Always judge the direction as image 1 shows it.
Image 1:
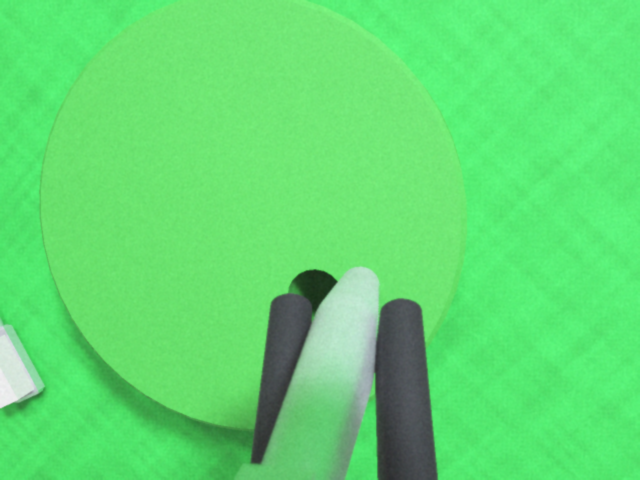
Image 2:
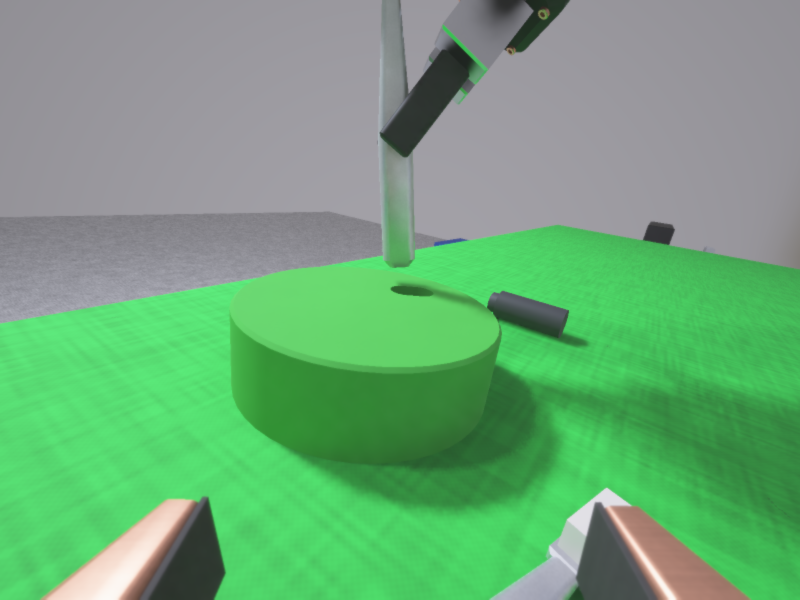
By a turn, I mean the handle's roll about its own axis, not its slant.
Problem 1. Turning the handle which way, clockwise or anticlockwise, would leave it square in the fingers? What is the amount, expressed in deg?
0°
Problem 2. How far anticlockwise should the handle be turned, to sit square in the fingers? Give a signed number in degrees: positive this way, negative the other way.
0
